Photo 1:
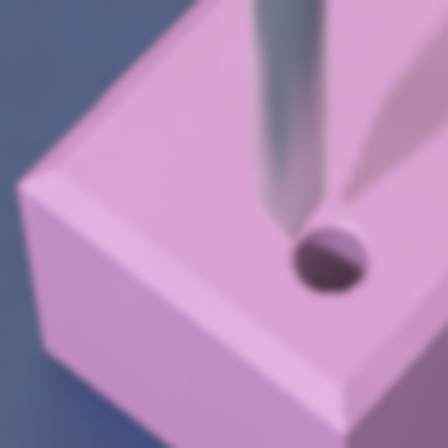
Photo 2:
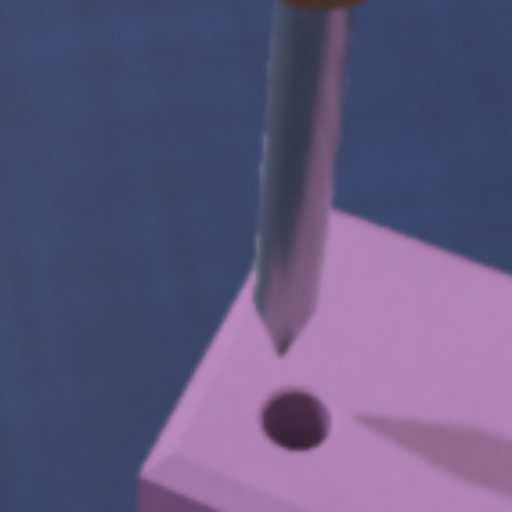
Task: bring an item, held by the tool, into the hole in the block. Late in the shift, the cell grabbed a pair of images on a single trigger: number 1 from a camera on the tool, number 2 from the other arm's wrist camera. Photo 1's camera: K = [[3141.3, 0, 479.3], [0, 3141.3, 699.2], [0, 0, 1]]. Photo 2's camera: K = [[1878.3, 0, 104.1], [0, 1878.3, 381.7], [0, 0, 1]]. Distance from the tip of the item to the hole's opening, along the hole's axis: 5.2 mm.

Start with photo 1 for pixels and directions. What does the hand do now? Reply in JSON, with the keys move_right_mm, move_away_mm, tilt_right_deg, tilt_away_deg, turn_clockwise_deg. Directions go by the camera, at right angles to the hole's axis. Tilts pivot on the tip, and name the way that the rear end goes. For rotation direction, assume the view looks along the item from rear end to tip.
{"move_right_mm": 2.7, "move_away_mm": 1.0, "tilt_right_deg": 0, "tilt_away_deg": 1, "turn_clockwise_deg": 0}
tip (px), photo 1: [291, 233]
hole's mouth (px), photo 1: [331, 257]
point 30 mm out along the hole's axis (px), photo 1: [338, 21]
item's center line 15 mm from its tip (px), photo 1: [290, 123]
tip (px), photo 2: [280, 352]
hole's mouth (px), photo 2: [297, 418]
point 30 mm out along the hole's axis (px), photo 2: [338, 160]
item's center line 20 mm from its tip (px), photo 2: [297, 179]
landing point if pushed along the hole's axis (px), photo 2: [275, 390]
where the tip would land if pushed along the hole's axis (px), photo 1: [291, 269]
